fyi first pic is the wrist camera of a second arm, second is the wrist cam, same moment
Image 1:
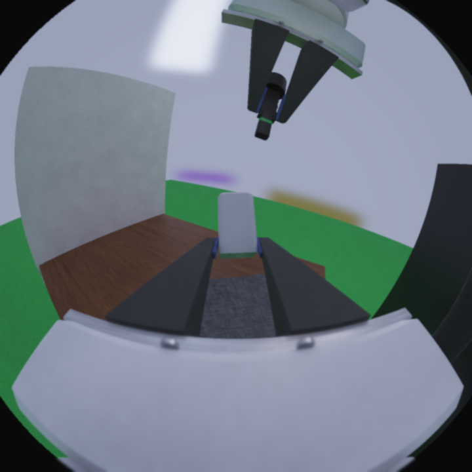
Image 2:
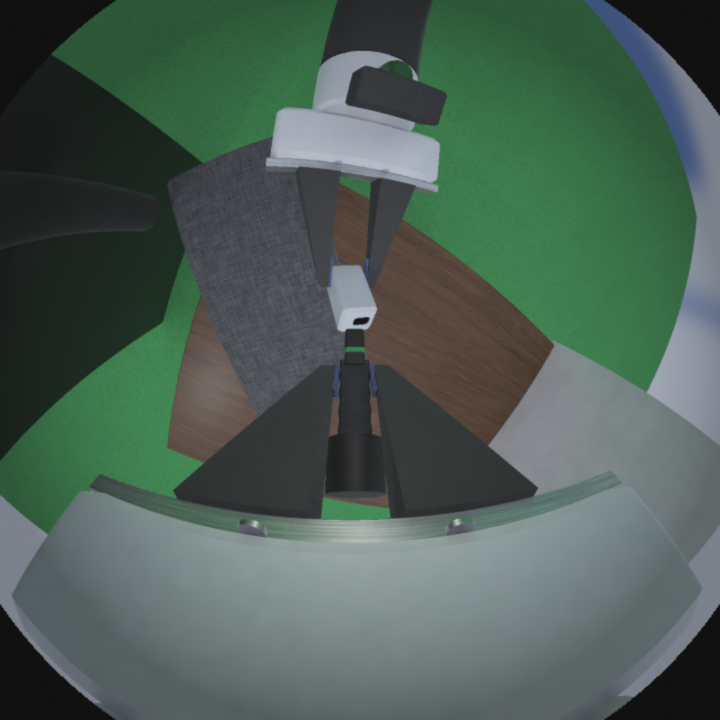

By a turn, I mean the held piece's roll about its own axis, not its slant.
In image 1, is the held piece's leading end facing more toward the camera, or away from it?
toward
